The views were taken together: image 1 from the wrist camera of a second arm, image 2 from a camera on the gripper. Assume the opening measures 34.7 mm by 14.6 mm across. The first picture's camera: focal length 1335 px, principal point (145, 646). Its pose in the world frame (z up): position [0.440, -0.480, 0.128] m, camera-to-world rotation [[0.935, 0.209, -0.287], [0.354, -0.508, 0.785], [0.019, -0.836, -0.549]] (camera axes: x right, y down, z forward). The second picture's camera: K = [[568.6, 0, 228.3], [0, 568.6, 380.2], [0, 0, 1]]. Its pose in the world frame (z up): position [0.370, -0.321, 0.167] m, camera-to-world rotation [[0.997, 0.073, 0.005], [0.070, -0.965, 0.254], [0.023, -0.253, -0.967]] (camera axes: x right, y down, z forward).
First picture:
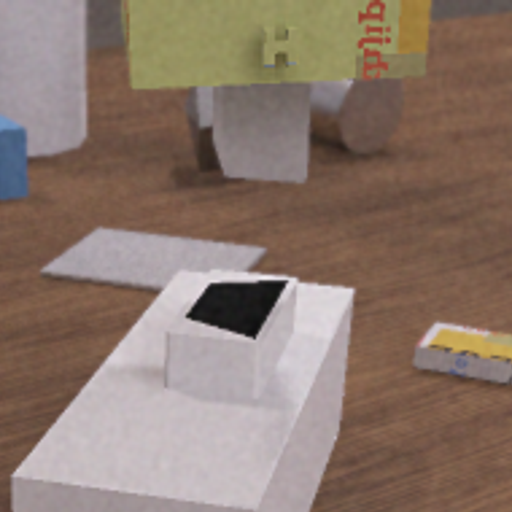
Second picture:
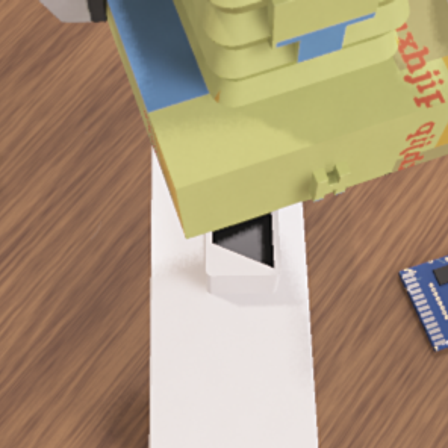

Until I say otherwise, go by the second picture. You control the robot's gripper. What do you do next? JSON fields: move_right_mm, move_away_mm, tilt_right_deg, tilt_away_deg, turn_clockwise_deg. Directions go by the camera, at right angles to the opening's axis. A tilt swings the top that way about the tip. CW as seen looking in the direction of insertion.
{"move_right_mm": -1.6, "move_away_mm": -2.4, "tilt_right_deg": 2, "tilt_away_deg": 2, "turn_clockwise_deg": 18}
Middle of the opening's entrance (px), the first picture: (235, 303)
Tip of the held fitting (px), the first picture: (256, 160)
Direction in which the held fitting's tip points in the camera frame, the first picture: [0.03, 0.82, 0.57]
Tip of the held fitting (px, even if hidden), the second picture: (256, 122)
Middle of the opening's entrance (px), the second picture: (241, 203)
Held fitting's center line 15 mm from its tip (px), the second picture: (258, 66)
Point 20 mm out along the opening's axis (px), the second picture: (245, 150)
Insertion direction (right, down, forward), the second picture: [-0.02, 0.25, 0.97]
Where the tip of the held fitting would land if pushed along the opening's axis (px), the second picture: (248, 195)
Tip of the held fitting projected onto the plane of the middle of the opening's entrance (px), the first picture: (247, 301)
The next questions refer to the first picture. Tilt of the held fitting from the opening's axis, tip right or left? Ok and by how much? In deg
3° right
